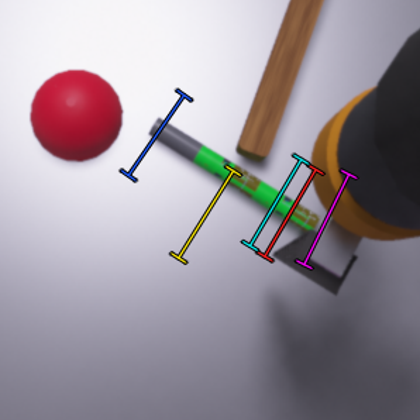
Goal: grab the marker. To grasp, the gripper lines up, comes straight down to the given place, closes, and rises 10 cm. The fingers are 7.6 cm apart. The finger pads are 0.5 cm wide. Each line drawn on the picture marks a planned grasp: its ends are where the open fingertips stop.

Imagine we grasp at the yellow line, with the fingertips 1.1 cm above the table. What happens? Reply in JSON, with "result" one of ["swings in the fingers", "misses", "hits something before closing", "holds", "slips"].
{"result": "hits something before closing"}
